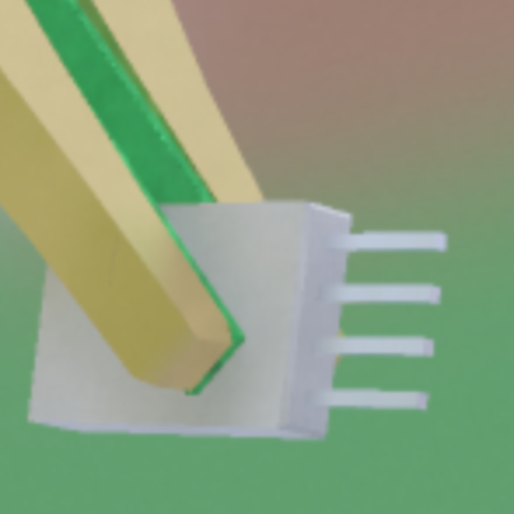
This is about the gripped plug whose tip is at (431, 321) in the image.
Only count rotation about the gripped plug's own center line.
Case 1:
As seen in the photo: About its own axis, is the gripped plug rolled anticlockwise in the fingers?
no
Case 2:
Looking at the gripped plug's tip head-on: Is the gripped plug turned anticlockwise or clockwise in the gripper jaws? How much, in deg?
clockwise, 5°
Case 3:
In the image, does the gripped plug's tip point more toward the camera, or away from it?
toward
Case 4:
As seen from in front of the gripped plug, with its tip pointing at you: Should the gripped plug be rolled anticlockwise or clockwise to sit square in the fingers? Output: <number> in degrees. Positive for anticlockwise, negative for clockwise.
5
